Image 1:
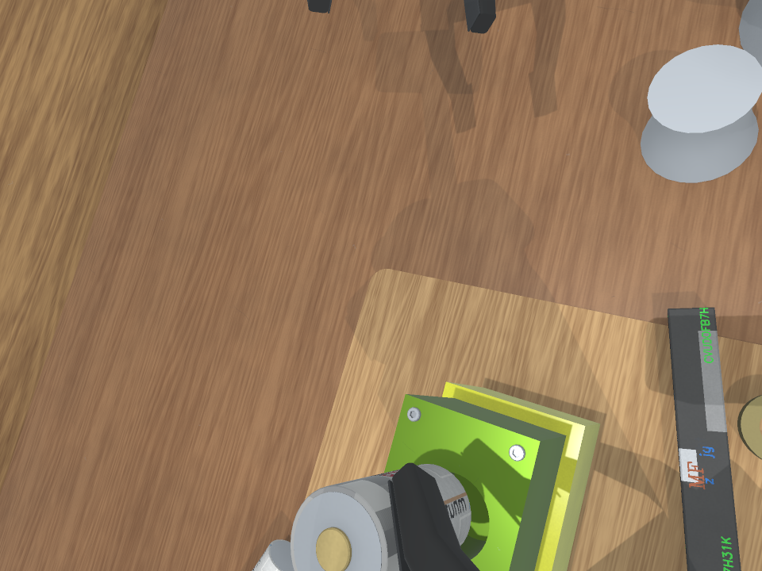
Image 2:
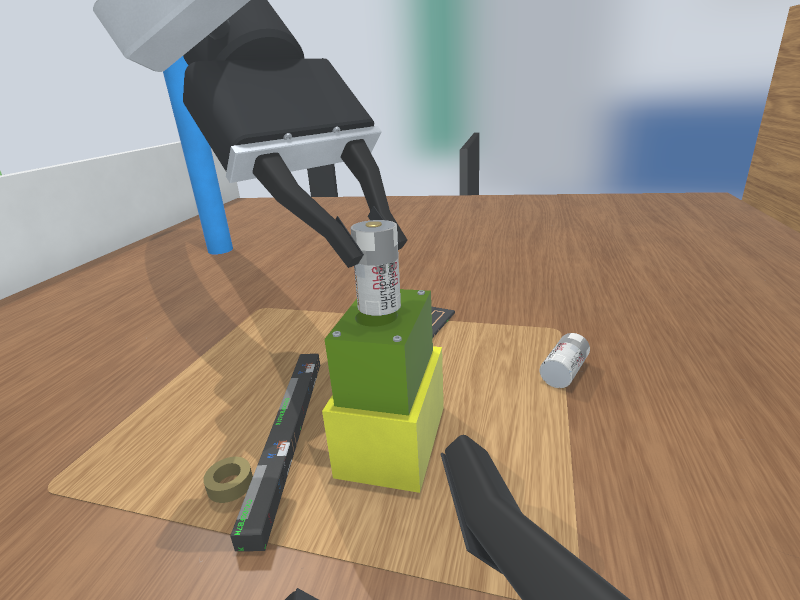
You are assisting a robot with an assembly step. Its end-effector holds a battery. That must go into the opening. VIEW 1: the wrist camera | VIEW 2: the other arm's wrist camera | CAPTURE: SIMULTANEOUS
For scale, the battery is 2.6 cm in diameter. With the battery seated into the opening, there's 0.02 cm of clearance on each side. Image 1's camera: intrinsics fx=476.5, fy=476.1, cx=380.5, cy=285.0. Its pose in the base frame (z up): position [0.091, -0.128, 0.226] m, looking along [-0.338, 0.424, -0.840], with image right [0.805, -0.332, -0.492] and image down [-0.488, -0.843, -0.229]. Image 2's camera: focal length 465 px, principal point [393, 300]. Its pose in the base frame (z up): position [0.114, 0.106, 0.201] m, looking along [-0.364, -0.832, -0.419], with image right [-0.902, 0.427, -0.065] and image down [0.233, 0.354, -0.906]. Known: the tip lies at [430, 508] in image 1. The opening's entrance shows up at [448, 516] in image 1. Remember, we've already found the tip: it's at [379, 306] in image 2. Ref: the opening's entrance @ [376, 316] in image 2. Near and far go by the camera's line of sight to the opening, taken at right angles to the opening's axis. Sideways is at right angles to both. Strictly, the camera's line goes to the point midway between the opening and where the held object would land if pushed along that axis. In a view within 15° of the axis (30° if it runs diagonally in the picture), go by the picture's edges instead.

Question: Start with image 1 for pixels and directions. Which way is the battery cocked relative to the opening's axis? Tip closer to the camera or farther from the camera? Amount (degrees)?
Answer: closer, 1°
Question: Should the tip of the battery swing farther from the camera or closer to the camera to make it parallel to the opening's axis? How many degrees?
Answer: farther, 1°
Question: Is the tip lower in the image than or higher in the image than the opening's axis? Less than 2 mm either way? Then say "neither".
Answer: higher
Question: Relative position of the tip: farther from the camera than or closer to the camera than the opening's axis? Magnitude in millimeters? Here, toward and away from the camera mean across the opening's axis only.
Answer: farther, 0.8 mm
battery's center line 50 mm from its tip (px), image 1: [335, 549]
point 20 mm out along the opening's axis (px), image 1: [421, 529]
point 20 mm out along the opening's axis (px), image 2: [373, 286]
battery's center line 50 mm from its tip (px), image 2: [373, 225]
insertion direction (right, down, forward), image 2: [0.07, 0.91, 0.42]
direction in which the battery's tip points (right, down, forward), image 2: [0.05, 0.91, 0.41]
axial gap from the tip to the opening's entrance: 8.0 mm
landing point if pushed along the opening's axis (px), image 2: [380, 318]
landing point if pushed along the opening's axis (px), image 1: [441, 504]
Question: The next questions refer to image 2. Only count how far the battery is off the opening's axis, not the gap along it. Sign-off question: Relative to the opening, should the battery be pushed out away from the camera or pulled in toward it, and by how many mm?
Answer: Out away from the camera, 3.3 mm
